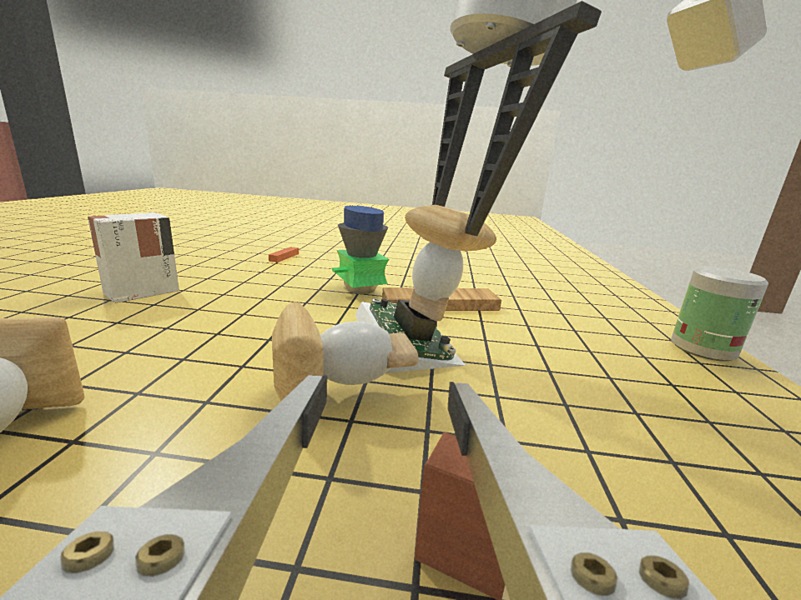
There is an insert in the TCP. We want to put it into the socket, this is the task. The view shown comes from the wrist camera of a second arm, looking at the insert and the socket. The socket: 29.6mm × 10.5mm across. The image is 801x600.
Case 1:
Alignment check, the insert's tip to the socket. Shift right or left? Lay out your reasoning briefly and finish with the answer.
Leading end at (424, 312), socket at (416, 310)
Gap along the axis ≈ 0.2 mm
Pushed straight in, it lands at (424, 313)
Its miss has a component of 8.4 px right
Scale that way ≈ 1.58 px/mm
Offset = 8.4 / 1.58 = 5.3 mm
Final answer: Left
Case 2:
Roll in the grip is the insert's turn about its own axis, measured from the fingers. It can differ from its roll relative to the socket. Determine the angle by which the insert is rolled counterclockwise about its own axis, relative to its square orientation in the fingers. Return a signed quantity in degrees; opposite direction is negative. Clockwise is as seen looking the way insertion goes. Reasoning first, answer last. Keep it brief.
Across its leading end, its midline runs from (411, 305) to (439, 321)
Square in the fingers, that would run from (418, 305) to (431, 320)
So it's rolled about 27° counterclockwise
Final answer: 27
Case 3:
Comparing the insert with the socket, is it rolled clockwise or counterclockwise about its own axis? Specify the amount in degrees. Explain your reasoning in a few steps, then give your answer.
Across its leading end, its midline runs from (411, 305) to (439, 321)
Matched to the socket, that would run from (418, 305) to (431, 320)
So it's rolled about 27° counterclockwise
Final answer: Counterclockwise, 27°
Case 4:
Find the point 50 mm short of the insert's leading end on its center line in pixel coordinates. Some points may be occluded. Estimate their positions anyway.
(448, 236)
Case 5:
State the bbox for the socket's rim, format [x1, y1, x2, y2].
[404, 301, 429, 319]
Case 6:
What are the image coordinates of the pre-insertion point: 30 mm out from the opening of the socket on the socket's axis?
(430, 265)
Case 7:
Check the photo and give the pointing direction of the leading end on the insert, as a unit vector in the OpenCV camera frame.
[-0.26, 0.92, 0.28]
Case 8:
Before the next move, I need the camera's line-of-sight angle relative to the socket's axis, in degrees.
74°
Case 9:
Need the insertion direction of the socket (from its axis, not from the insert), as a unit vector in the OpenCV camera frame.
[-0.26, 0.92, 0.28]
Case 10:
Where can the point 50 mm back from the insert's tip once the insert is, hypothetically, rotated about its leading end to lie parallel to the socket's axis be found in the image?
(448, 236)
